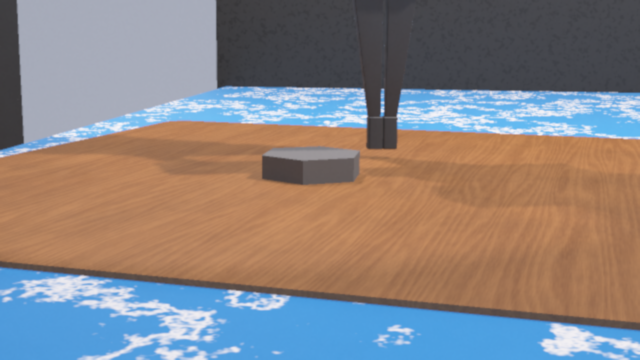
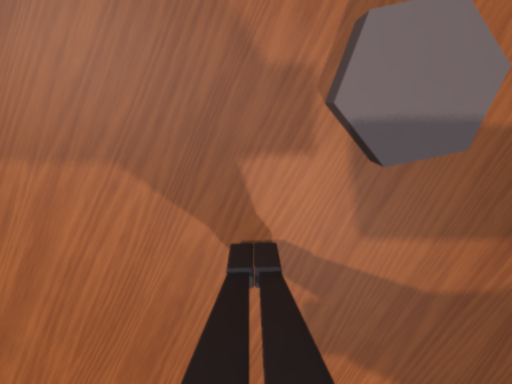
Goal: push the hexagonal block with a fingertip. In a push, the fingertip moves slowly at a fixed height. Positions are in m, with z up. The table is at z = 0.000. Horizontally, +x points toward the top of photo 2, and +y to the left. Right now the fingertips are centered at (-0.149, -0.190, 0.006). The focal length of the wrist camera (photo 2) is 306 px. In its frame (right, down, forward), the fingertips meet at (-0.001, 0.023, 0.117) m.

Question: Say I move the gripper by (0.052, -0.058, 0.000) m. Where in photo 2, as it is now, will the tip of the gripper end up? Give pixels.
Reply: (424, 109)

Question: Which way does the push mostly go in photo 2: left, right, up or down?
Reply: right

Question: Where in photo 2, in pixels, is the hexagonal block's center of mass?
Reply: (411, 85)

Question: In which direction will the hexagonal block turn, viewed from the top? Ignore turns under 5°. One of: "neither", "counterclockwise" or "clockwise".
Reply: counterclockwise

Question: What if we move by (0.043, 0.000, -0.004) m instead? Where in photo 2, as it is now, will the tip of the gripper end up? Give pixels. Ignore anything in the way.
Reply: (253, 135)

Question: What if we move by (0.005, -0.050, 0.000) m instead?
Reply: (384, 238)
